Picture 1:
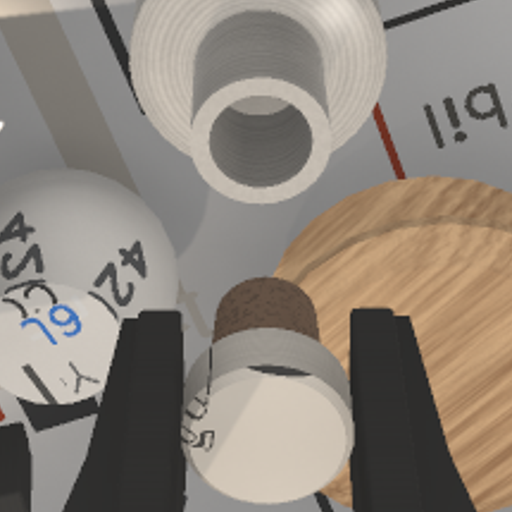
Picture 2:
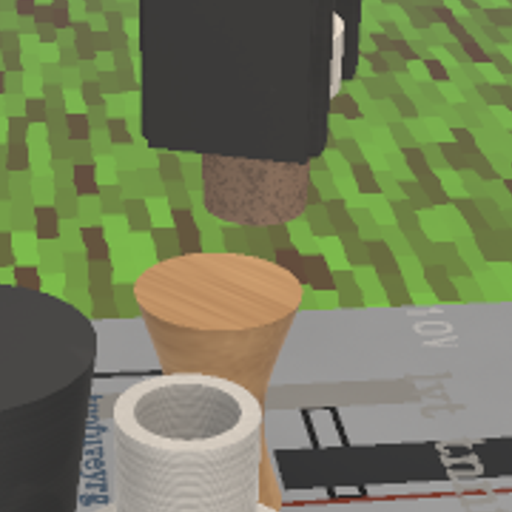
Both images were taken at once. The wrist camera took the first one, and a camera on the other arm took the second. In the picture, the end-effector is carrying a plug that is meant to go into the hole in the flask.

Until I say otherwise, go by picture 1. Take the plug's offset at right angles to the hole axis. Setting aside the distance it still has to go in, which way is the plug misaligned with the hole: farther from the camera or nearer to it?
Farther
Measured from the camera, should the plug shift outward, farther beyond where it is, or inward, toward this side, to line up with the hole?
Inward
